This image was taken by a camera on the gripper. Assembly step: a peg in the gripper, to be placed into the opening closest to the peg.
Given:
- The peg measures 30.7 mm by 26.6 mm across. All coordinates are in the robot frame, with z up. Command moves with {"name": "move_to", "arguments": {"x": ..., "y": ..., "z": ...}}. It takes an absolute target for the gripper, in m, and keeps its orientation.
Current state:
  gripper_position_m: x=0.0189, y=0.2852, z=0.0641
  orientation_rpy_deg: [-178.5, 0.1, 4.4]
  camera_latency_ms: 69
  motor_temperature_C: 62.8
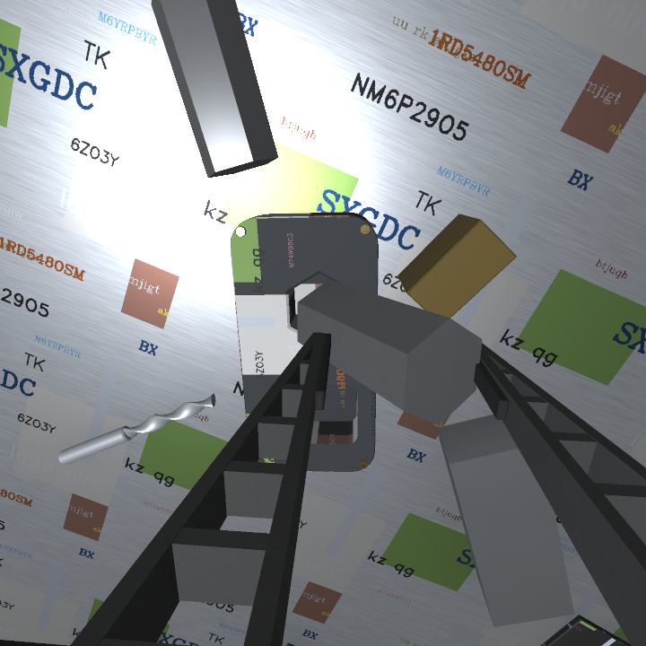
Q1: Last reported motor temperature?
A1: 62.8 C
